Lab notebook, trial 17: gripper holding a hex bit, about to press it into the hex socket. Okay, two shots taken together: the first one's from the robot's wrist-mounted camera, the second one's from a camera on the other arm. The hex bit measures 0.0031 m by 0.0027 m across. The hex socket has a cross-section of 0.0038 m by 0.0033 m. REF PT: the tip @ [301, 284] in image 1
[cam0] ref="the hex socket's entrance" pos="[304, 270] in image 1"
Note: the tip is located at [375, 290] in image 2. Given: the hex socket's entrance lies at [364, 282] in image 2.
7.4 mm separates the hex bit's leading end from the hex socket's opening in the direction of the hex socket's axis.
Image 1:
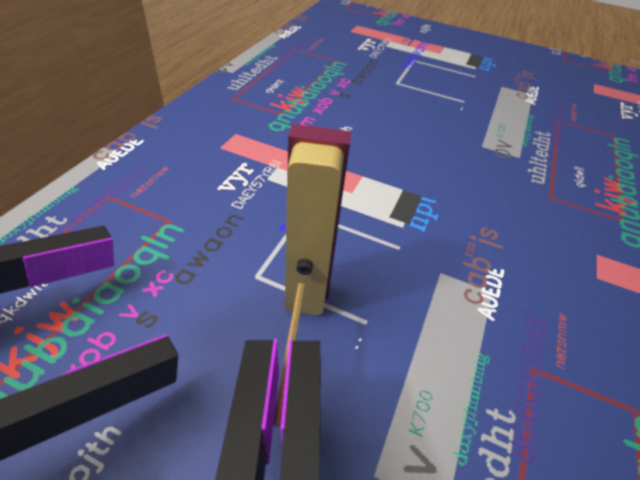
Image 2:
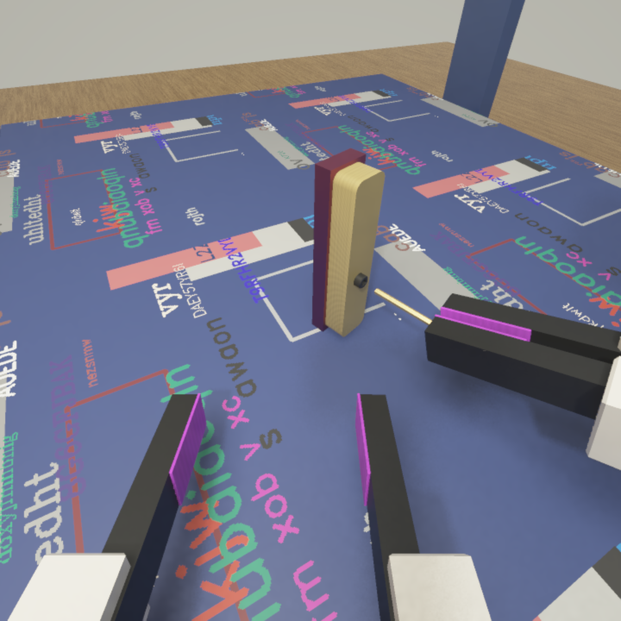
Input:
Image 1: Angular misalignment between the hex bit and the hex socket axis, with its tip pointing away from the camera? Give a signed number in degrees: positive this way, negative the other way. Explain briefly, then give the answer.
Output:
Tip at [301, 284]
50 mm back along its center line: [280, 401]
If it were straight, that would be at [280, 401]
The difference has a component of 0.0 px nearer to the camera
At about 1.2 px/mm, that's 0.0 / 1.2 = 0.0 mm
Its tail end leans asin(0.0 / 50) = 0° that way
Answer: 0
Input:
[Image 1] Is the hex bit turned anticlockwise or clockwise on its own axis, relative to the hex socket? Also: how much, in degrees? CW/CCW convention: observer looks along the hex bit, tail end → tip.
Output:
Hard to tell from this view: somewhere between 2° clockwise and 44° anticlockwise. I'd look again from closer, or from another side.
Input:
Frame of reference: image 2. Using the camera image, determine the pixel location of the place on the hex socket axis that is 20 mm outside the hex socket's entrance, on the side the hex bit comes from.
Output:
[397, 302]
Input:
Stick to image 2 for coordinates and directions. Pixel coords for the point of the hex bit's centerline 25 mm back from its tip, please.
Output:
[420, 317]
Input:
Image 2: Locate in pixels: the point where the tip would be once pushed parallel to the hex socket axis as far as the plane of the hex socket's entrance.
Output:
[363, 283]
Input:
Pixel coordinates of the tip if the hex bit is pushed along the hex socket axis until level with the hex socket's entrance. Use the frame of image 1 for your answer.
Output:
[304, 271]
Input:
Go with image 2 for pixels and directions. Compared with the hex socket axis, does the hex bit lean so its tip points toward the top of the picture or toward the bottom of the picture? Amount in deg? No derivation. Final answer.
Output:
0°
